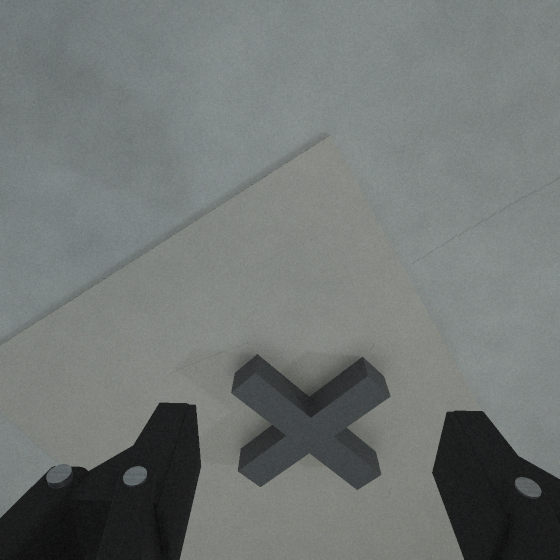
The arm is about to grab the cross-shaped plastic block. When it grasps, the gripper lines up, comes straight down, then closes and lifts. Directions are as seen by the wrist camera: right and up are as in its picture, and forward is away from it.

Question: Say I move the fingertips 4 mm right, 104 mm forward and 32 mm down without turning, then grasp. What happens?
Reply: It's held firmly, and lifts cleanly.

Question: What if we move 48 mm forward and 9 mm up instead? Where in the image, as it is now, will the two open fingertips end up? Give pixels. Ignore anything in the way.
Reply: (223, 365) and (390, 369)

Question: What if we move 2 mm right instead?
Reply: (206, 435) and (445, 442)

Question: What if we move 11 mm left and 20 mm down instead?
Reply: (158, 511) and (397, 518)

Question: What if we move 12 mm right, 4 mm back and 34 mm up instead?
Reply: (242, 307) and (491, 314)

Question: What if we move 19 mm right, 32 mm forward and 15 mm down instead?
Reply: (273, 444) and (458, 449)

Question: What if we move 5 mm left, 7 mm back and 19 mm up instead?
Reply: (174, 367) and (430, 374)
